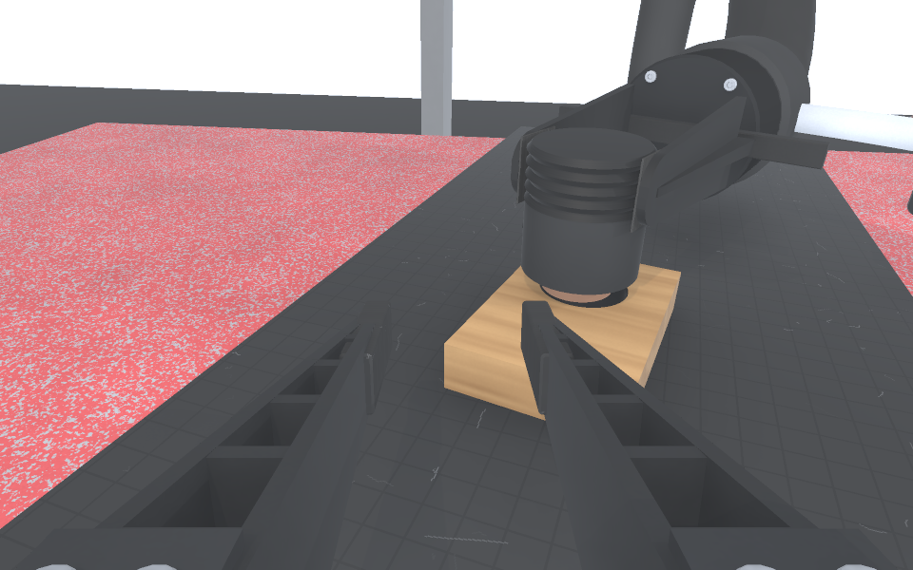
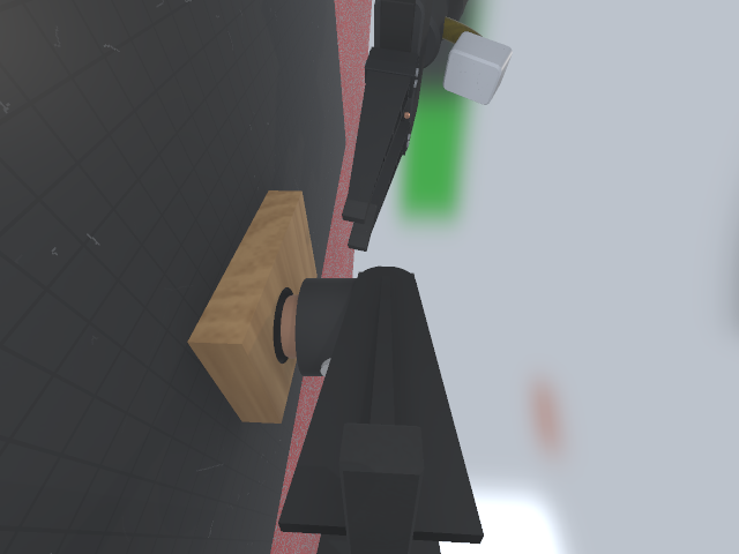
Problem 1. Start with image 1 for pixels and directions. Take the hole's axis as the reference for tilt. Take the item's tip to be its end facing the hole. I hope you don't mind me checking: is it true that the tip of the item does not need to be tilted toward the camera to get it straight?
No
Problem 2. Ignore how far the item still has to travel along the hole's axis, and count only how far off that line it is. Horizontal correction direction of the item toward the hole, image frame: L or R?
R
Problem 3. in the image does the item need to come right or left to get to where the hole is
right
